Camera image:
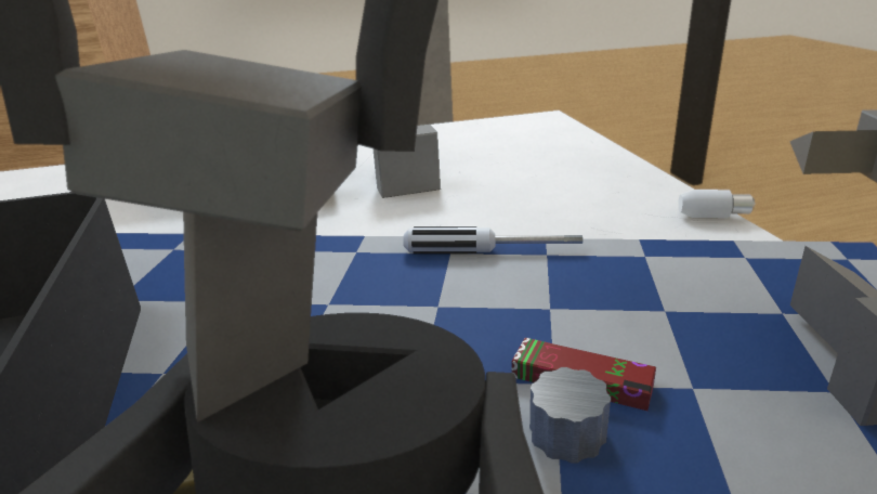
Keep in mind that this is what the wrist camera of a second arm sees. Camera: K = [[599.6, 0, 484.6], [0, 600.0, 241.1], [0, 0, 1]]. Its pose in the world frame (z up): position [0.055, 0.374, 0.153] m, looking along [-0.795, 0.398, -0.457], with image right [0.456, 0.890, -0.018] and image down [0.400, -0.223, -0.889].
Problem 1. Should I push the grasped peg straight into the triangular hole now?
Not yet. Swing the grasped peg's tail end 5.3° left and 6.6° away from the camera, pivoting on its tip. Move the grasped peg 25 mm right. Then guide it straight in.
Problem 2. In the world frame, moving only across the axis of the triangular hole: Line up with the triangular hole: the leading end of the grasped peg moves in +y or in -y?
+y
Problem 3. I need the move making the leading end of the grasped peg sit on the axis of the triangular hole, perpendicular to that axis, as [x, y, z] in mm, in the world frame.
[3.3, 24.1, -2.8]
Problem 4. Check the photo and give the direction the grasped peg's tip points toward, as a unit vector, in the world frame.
[-0.01, -0.20, -0.98]
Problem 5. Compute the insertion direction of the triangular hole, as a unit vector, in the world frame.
[0.12, -0.13, -0.98]
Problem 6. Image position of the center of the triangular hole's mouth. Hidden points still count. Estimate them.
[341, 365]
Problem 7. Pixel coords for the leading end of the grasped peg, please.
[232, 373]
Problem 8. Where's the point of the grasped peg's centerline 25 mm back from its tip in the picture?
[233, 277]
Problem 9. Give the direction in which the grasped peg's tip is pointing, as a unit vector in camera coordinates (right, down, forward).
[-0.17, 0.91, 0.38]
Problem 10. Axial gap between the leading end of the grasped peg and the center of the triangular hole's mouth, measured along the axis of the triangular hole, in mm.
1 mm
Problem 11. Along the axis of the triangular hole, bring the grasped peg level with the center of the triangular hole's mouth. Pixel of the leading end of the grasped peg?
[232, 379]
